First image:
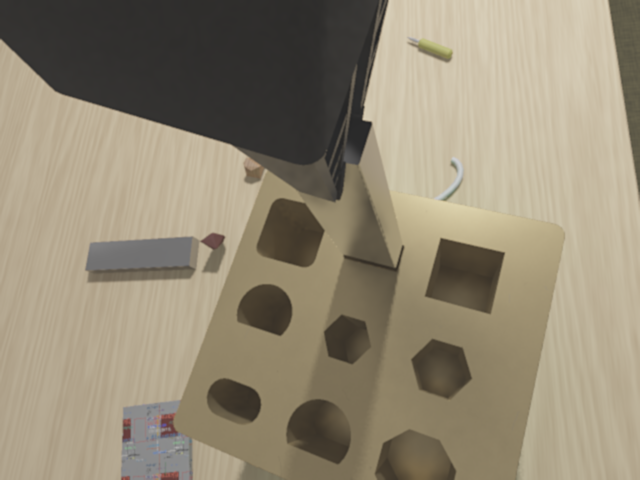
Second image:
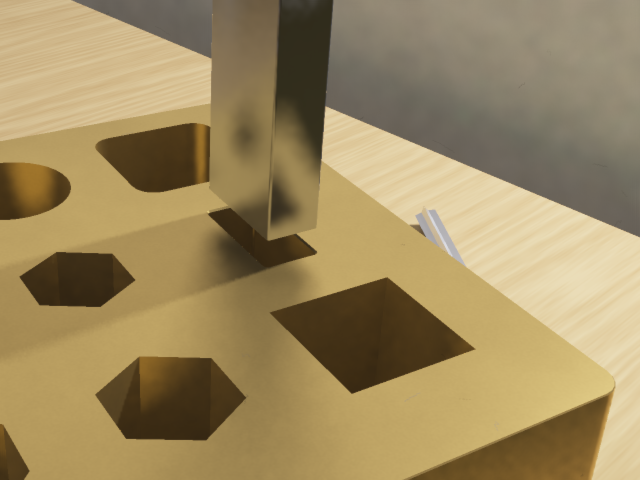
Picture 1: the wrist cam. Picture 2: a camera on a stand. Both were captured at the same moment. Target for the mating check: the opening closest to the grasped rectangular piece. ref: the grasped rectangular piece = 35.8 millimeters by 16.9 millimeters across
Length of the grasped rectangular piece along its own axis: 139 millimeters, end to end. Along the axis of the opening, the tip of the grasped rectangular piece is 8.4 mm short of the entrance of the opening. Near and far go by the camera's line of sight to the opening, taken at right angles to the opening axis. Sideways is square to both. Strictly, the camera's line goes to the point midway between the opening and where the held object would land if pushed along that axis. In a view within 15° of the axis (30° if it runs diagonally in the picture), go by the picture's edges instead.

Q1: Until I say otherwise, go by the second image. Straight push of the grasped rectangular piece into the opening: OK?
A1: Yes. It's lined up and straight, so guide it straight in.
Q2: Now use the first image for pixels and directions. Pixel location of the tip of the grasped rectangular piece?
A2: (371, 248)
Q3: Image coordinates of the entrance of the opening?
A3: (373, 251)
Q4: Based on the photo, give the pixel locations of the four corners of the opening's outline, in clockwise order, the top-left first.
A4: (350, 233), (404, 245), (396, 271), (343, 257)
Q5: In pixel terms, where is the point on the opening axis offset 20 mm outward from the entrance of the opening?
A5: (368, 242)
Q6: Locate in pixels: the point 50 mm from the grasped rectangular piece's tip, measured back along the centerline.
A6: (358, 221)
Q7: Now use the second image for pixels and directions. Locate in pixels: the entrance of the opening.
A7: (260, 231)
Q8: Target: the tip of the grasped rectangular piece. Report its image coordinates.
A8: (261, 207)
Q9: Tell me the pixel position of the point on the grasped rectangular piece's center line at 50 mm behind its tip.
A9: (268, 47)
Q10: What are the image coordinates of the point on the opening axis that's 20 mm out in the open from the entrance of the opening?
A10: (263, 172)
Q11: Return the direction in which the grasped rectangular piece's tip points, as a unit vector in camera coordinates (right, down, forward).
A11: [-0.07, 0.87, 0.49]
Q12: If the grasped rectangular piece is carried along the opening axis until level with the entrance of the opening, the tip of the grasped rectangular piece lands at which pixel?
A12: (260, 231)
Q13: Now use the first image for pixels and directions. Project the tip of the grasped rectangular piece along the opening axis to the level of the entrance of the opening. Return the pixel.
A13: (373, 251)
